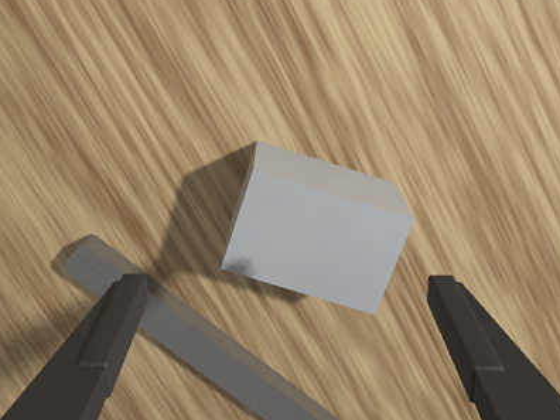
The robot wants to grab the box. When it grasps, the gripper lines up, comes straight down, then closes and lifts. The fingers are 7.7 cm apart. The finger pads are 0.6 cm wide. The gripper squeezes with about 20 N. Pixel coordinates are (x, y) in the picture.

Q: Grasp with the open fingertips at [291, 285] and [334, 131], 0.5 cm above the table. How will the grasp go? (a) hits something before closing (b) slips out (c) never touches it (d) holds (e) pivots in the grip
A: d
